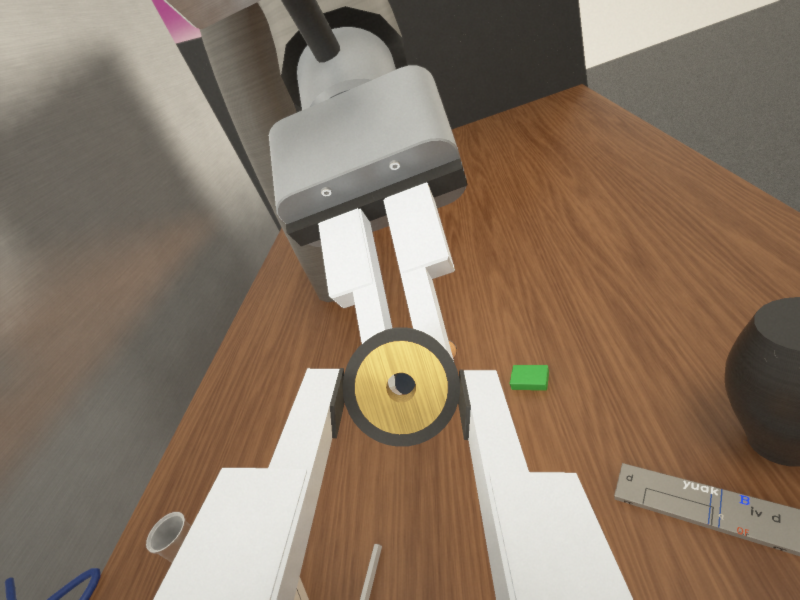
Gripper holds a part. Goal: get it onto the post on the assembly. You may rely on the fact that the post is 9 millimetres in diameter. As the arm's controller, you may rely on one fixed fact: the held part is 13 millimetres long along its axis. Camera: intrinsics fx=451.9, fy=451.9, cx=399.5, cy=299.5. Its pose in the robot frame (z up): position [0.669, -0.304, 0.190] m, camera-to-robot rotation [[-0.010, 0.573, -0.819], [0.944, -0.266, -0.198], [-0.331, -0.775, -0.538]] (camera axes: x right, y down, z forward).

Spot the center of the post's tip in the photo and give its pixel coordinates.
(406, 382)
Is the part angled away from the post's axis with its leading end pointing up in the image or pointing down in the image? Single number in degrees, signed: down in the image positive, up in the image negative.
0
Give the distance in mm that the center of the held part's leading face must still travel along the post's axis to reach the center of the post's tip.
Unclear when looking along the axis: about 0 to 7 mm. A side view would help.
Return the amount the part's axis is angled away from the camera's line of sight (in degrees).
9
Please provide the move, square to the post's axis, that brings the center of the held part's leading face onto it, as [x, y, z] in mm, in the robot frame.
[0.9, 0.4, -1.1]
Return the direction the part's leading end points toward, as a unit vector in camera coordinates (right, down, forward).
[0.02, 0.02, 1.00]
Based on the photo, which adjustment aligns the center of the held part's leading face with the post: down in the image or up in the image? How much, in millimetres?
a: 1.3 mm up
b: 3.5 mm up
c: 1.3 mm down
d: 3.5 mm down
c
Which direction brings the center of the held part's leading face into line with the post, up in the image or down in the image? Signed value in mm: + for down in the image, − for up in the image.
1.3
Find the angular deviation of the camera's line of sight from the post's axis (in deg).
15
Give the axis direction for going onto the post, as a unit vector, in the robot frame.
[-0.79, 0.00, -0.61]
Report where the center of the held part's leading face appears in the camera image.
(401, 381)
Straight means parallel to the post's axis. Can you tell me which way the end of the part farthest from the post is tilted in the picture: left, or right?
Right
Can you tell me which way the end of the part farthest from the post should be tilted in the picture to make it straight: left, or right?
Left
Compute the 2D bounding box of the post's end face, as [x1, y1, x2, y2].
[394, 370, 418, 394]
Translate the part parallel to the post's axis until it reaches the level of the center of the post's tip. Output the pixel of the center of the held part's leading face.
(404, 379)
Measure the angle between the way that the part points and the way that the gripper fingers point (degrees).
24
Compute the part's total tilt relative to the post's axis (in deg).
11
